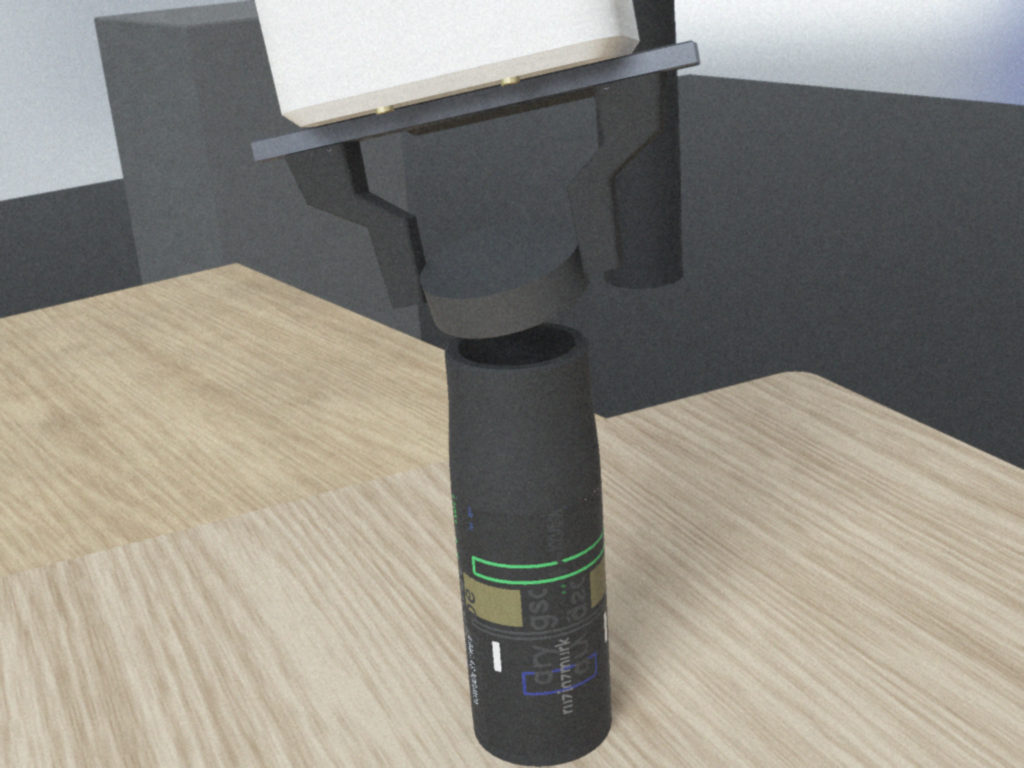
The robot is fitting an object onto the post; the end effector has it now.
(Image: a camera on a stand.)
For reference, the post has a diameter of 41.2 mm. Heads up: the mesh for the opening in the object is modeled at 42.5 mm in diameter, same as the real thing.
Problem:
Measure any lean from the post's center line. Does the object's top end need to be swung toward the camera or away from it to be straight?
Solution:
The top end needs to be swung away from the camera.
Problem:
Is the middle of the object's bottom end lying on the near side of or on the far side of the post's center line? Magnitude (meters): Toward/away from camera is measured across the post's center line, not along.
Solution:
0.0016 m to the near side
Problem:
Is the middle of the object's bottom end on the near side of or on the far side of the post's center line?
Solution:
near side
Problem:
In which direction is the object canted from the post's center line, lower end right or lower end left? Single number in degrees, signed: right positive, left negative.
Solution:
+12
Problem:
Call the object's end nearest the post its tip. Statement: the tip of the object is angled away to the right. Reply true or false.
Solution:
true
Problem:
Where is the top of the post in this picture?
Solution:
[516, 344]
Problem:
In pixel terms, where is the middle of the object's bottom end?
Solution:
[511, 295]
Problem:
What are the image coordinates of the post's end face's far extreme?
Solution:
[515, 322]
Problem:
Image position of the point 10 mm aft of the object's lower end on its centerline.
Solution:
[501, 264]
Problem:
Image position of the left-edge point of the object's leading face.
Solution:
[434, 316]
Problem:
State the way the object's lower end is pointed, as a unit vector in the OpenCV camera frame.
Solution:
[0.27, 0.83, 0.49]
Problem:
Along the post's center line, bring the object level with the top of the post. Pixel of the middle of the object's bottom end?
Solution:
[515, 346]
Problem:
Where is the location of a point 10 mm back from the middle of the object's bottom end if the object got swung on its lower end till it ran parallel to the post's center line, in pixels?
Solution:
[509, 260]
